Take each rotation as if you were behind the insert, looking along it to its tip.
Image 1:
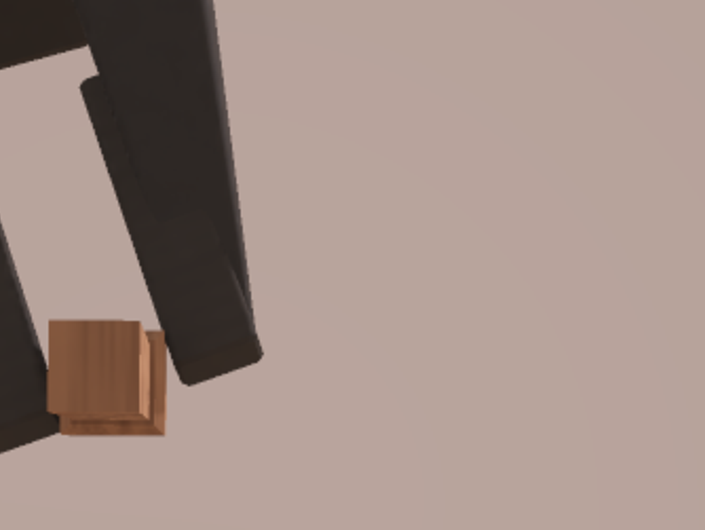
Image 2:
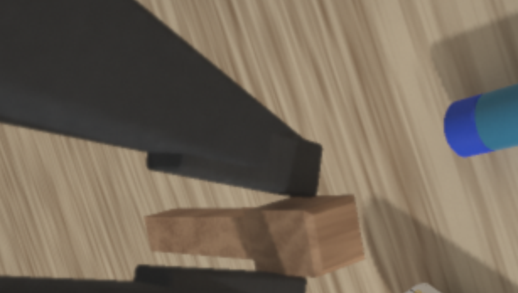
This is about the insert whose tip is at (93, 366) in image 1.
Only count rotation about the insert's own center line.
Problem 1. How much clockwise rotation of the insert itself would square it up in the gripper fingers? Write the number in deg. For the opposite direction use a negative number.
19.8
